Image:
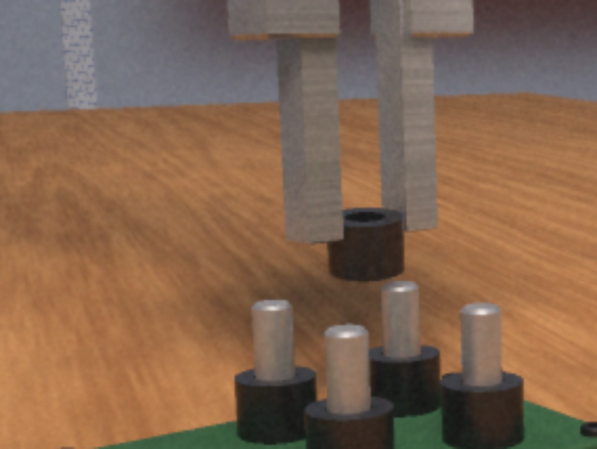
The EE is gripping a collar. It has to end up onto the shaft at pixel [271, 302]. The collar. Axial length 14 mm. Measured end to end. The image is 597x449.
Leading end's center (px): (366, 270)
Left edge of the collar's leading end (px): (328, 272)
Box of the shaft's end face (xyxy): [255, 299, 288, 306]
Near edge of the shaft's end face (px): (271, 306)
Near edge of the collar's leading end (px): (368, 282)
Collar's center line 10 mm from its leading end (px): (365, 233)
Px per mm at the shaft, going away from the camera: 0.8
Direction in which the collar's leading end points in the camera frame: [0.00, 0.96, 0.29]
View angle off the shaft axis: 79°
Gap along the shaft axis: 3 mm
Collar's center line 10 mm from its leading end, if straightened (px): (365, 232)
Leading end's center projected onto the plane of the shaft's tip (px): (366, 281)

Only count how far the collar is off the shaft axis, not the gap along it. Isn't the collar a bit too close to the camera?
No

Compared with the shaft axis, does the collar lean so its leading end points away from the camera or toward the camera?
Away

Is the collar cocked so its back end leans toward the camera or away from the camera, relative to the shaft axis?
Toward

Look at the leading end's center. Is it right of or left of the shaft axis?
Right

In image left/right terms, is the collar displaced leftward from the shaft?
No
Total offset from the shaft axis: 32 mm
